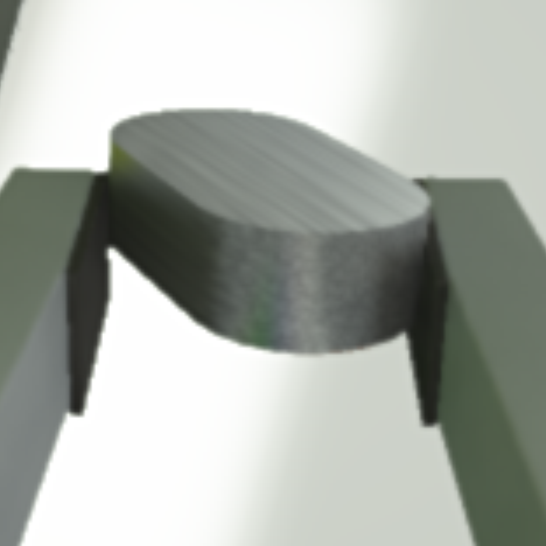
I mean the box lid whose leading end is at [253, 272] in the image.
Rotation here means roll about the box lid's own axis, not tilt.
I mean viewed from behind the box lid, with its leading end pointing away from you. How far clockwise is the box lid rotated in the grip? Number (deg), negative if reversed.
-28
